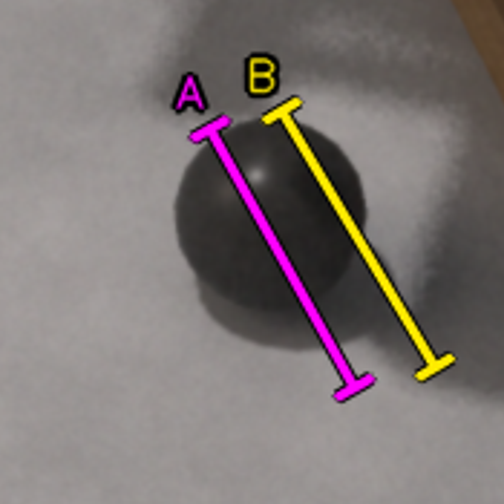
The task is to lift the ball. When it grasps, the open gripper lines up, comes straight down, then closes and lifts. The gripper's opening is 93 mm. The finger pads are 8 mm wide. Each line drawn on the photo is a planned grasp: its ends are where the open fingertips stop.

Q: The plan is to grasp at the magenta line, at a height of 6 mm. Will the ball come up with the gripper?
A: Yes
